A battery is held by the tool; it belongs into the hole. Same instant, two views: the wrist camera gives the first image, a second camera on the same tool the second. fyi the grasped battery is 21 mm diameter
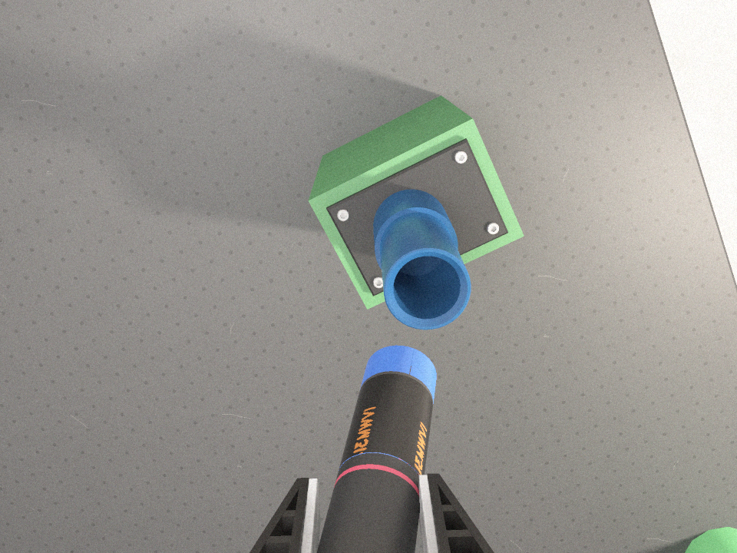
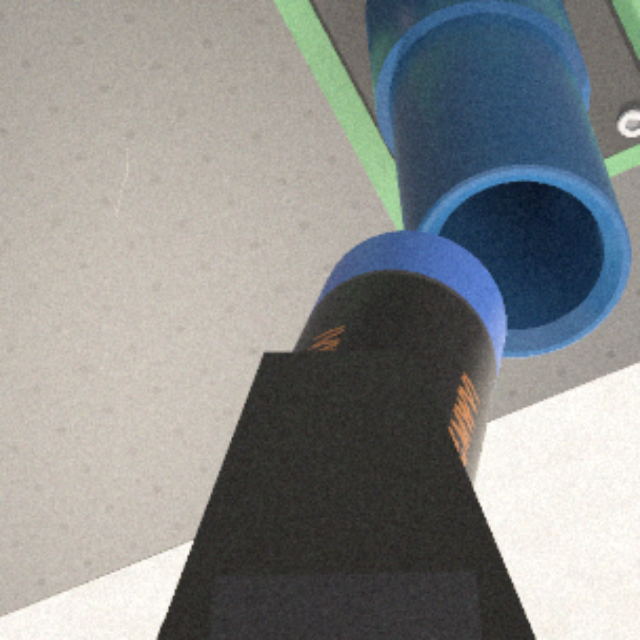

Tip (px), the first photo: (401, 372)
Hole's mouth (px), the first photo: (427, 290)
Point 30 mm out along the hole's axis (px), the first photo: (437, 328)
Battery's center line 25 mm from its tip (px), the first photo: (389, 433)
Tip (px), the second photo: (412, 318)
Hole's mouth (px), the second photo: (520, 265)
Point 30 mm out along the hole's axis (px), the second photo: (554, 410)
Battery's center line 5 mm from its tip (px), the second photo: (406, 337)
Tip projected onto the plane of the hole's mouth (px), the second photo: (398, 197)
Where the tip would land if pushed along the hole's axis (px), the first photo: (396, 335)
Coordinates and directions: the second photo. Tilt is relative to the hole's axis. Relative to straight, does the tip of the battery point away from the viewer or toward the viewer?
away
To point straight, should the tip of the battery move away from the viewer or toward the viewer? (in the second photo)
toward
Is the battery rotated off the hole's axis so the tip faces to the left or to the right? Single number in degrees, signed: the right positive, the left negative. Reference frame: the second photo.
9.8
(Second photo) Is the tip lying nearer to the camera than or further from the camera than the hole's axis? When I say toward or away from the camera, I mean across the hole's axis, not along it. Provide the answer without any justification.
Nearer
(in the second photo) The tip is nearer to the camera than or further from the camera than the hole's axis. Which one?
Nearer
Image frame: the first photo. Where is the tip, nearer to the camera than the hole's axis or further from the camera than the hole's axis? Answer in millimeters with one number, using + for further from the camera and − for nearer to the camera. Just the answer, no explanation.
14
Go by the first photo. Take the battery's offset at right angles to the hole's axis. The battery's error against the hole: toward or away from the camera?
Away
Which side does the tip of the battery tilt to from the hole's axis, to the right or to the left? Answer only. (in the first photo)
Right
